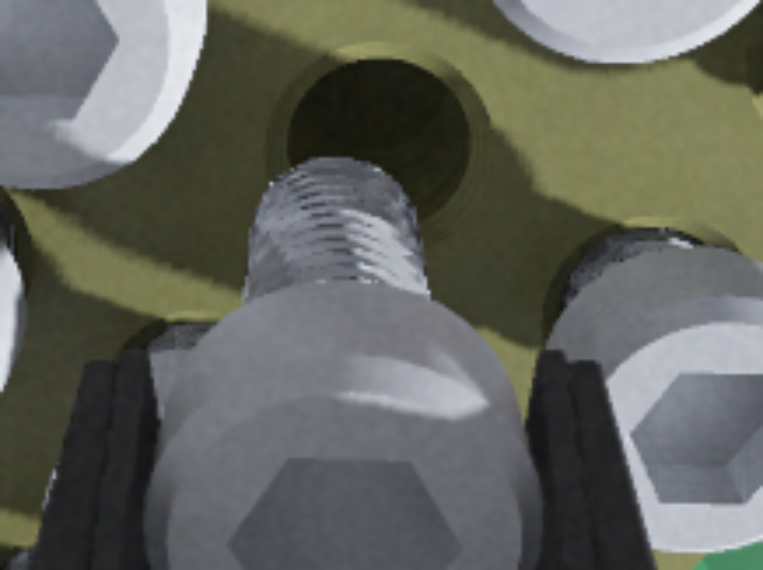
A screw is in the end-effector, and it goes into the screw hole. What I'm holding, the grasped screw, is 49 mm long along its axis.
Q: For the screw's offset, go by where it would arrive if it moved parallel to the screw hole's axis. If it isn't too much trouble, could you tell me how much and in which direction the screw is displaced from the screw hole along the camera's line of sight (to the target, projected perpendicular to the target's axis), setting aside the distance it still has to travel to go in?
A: 7.3 mm away from the camera
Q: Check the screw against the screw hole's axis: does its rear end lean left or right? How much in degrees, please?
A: 1° right
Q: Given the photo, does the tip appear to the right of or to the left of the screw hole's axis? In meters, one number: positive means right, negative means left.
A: -0.0046
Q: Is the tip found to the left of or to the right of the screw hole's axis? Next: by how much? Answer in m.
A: 0.0046 m left
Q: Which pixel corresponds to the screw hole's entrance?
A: [379, 154]
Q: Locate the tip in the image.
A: [334, 230]
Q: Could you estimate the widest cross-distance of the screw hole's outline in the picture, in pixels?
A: 187
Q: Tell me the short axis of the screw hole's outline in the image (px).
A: 175
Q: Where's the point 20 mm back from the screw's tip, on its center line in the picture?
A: [338, 327]
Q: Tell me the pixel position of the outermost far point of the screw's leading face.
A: [338, 298]
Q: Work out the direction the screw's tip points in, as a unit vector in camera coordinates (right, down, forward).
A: [-0.02, -0.40, 0.92]
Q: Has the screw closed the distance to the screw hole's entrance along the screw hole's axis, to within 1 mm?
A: yes
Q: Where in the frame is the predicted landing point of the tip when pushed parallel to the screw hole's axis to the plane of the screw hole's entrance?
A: [334, 228]
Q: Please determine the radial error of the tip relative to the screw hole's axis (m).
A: 0.0086
